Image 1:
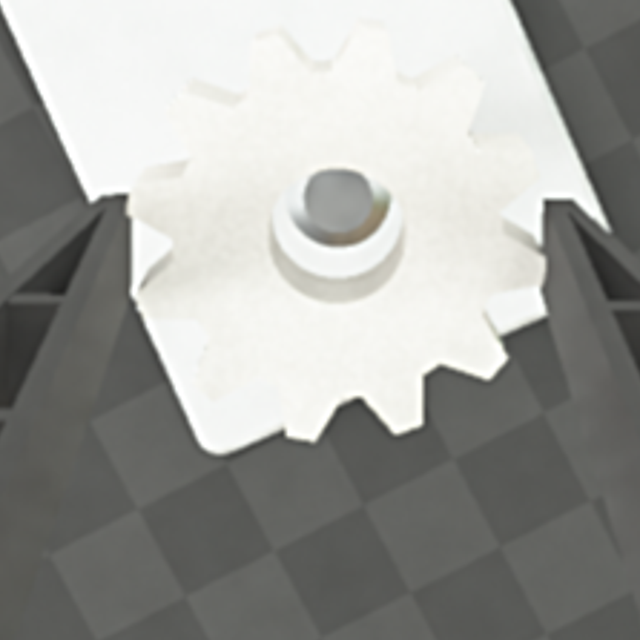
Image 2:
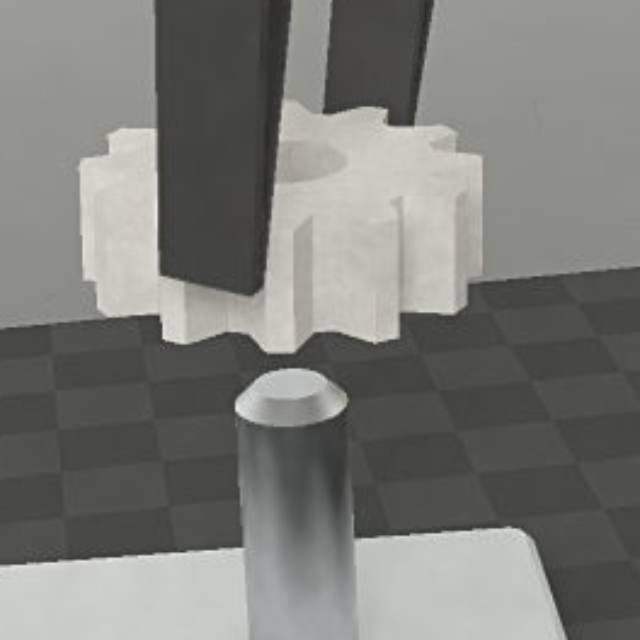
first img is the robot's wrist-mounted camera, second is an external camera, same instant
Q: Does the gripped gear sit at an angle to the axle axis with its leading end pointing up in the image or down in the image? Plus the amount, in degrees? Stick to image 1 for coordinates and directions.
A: 2° up
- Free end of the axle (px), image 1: [338, 198]
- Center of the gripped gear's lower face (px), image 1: [337, 213]
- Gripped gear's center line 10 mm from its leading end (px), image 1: [337, 234]
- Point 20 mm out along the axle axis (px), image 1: [336, 229]
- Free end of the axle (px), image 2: [290, 383]
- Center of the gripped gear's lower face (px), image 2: [282, 272]
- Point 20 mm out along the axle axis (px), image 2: [279, 182]
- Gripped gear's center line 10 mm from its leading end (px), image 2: [281, 170]
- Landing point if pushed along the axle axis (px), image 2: [288, 383]
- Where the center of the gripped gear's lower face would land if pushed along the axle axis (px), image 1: [338, 196]
